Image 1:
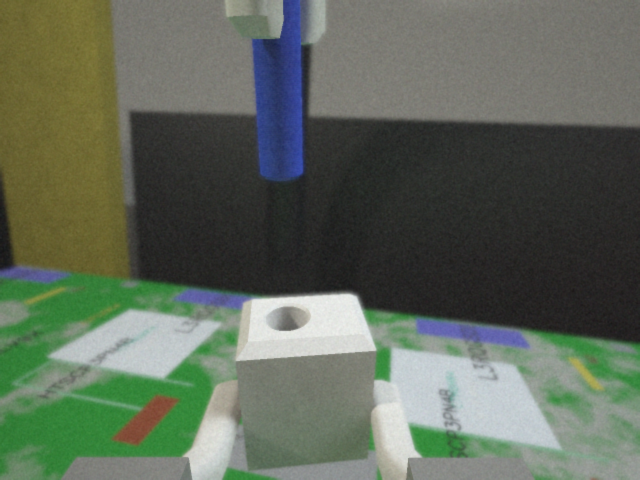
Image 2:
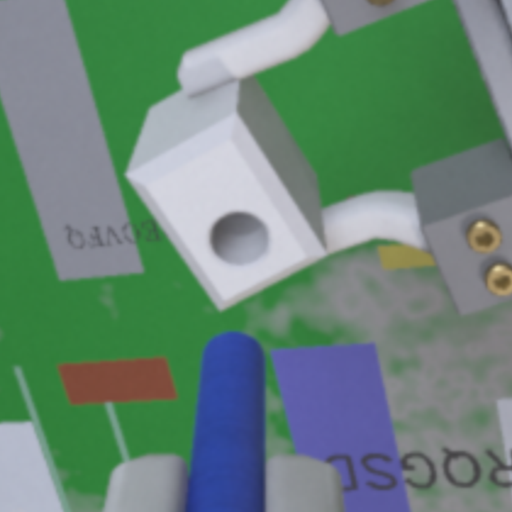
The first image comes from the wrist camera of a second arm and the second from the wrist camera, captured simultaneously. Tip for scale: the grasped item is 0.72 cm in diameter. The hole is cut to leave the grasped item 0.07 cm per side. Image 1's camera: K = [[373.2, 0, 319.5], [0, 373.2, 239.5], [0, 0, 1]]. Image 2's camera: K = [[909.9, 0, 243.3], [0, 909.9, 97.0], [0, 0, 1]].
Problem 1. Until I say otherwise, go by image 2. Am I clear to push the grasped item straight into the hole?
Yes. It's lined up and straight, so slide it straight in.
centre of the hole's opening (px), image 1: (286, 316)
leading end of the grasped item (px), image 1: (281, 176)
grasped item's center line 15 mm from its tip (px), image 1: (278, 80)
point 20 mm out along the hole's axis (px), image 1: (283, 223)
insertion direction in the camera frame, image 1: [0.00, 0.91, 0.41]
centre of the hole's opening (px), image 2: (239, 240)
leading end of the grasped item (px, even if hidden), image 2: (233, 355)
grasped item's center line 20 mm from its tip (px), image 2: (227, 480)
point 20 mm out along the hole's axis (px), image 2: (234, 315)
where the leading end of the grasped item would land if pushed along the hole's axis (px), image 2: (240, 239)
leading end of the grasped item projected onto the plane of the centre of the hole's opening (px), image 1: (287, 316)
